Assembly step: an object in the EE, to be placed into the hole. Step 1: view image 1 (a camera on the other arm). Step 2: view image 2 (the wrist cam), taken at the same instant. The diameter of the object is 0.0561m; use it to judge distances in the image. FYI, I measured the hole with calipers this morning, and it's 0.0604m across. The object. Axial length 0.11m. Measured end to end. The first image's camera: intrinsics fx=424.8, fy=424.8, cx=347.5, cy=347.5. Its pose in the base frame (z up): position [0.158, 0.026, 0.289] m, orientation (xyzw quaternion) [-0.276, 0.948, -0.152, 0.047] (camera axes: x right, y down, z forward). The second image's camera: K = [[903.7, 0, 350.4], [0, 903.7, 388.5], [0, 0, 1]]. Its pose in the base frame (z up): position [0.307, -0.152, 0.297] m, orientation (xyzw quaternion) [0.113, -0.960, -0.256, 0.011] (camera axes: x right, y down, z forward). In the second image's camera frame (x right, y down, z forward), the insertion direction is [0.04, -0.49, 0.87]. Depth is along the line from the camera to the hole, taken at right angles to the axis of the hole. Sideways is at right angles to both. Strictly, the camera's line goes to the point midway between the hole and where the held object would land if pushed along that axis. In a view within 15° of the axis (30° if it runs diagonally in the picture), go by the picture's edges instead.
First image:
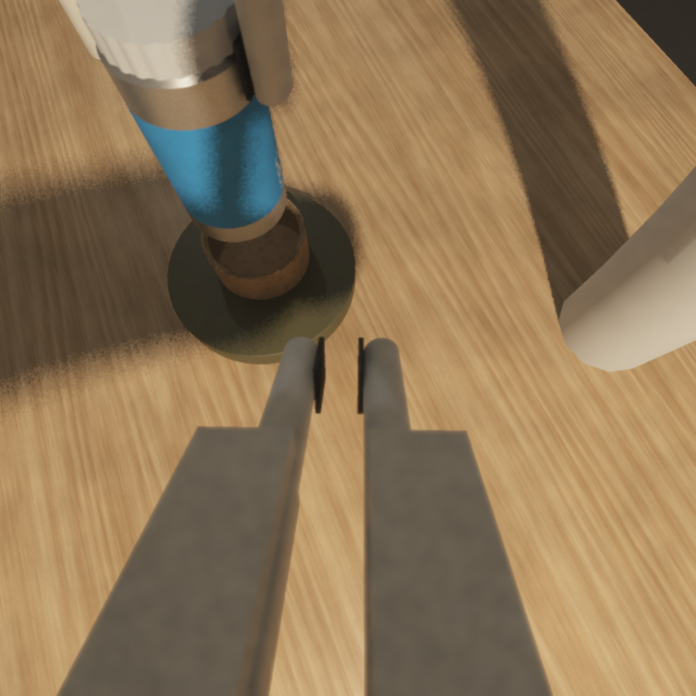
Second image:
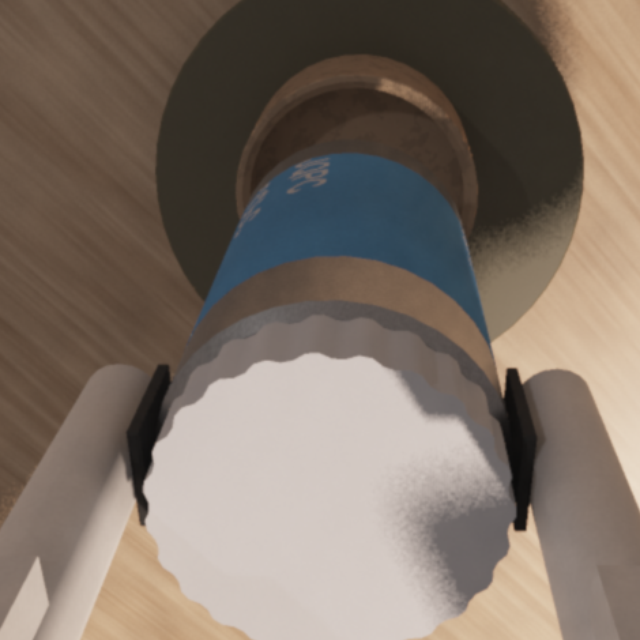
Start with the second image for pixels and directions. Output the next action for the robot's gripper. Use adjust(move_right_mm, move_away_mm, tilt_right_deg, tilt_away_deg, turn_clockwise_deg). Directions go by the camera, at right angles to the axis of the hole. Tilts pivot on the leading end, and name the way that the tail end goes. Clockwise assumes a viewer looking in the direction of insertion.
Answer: adjust(0.0, -2.1, 0, 1, 0)
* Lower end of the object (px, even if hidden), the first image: (238, 201)
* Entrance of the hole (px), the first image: (252, 232)
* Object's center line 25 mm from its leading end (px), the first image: (226, 170)
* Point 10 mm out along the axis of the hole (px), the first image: (249, 223)
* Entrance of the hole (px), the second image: (356, 200)
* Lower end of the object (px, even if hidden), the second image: (351, 250)
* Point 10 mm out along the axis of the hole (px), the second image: (355, 211)
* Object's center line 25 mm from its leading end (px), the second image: (348, 289)
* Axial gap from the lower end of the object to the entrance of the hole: 33.5 mm
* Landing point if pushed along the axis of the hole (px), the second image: (355, 207)
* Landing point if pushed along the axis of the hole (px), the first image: (251, 234)
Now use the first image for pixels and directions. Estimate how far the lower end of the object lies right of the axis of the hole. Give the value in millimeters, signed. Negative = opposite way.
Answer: -1.6
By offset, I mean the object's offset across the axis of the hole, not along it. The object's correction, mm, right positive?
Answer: 1.6 mm
